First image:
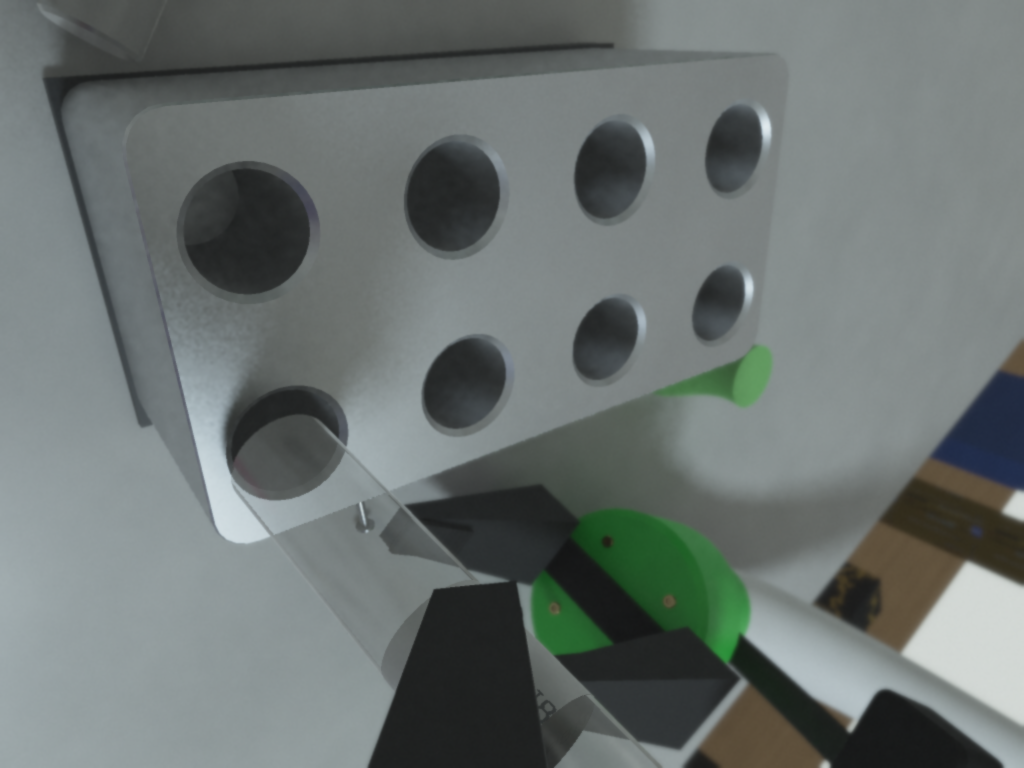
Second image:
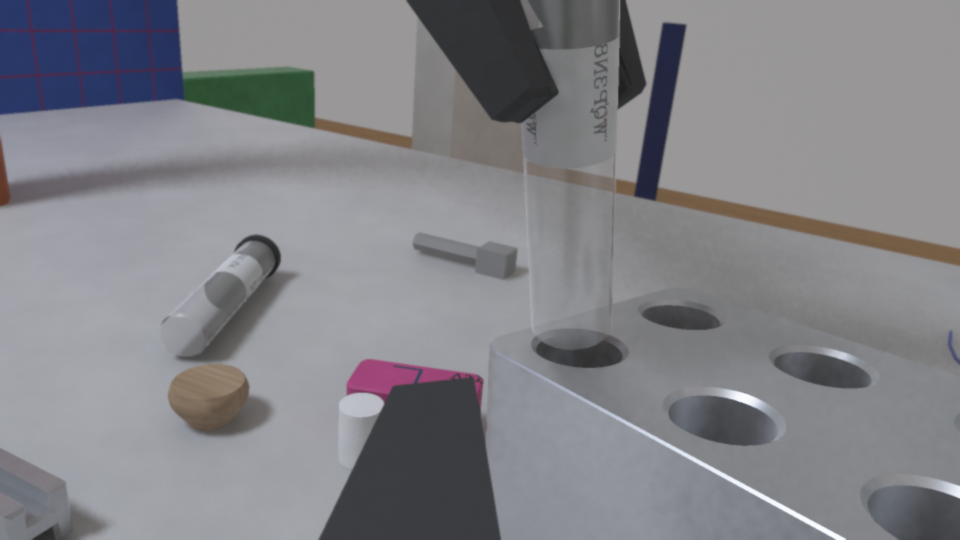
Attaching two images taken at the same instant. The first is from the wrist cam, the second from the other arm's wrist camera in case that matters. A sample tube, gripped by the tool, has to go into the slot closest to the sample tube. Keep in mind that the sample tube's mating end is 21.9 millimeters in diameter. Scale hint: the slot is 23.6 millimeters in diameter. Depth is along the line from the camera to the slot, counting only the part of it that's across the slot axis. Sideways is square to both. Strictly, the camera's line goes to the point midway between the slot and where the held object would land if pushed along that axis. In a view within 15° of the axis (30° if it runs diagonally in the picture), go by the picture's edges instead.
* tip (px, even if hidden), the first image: (279, 457)
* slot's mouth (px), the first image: (289, 444)
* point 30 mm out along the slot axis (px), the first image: (348, 510)
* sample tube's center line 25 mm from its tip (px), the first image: (346, 531)
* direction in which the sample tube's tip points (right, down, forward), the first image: [-0.66, -0.51, 0.55]
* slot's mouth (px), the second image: (579, 346)
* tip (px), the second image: (571, 327)
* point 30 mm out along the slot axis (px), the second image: (587, 241)
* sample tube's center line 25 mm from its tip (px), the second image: (570, 249)
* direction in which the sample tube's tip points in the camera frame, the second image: [0.08, 0.85, 0.53]
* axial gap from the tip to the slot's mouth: 4 mm
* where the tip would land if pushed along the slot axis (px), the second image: (570, 342)
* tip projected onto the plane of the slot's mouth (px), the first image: (272, 448)

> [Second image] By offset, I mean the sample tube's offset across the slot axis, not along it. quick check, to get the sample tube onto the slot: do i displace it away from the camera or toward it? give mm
toward the camera, 3 mm

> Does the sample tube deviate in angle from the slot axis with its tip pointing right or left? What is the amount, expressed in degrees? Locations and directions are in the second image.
4 deg right

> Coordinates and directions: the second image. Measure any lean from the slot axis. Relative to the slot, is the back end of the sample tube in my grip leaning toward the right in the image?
No

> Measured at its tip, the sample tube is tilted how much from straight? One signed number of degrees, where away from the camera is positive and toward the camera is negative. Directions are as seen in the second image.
+15°

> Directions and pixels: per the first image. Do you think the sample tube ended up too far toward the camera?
Yes

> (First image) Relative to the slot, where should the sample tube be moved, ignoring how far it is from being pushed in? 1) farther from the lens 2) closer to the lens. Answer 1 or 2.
1

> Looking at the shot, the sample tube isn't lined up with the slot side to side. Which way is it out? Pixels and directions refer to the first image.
Left

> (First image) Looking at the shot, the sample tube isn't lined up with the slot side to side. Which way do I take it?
Right
